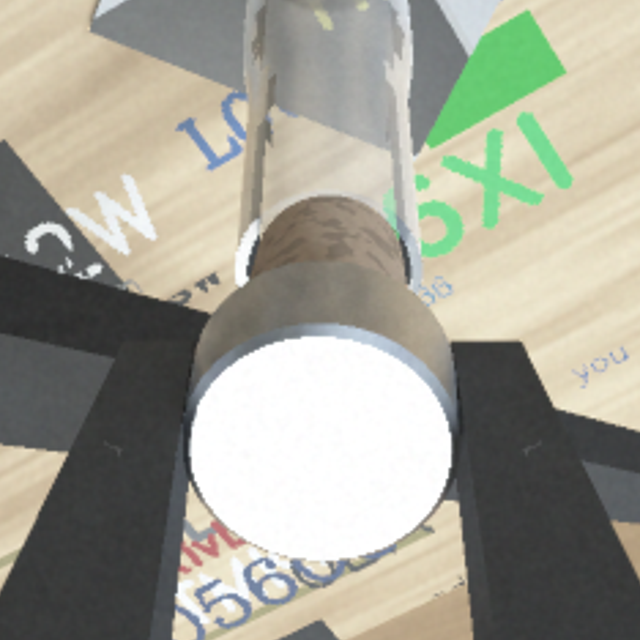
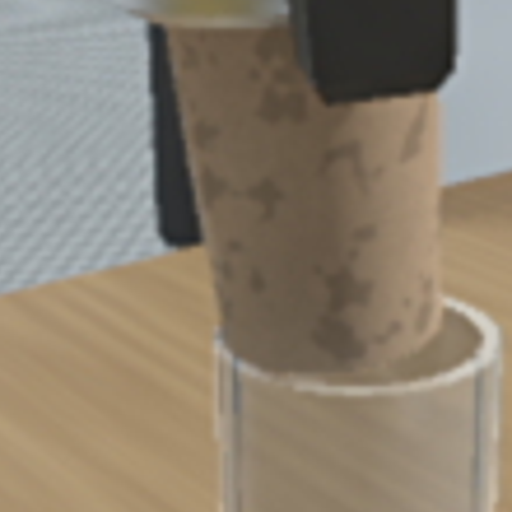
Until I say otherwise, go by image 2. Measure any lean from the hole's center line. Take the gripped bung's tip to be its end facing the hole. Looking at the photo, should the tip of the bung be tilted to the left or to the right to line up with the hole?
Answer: To the left.

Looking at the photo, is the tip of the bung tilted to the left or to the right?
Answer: To the right.

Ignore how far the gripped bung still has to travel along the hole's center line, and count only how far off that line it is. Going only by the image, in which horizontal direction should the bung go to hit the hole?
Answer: Rightward

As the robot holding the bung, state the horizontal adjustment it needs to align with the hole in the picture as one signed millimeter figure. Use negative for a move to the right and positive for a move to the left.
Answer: -2.1 mm

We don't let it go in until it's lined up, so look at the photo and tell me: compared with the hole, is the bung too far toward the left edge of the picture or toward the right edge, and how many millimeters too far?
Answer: Toward the left edge, 2.1 mm

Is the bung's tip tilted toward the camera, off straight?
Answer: No.

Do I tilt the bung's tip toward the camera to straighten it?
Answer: Yes.

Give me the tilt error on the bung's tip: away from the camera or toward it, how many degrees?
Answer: Away from the camera, 2.4°
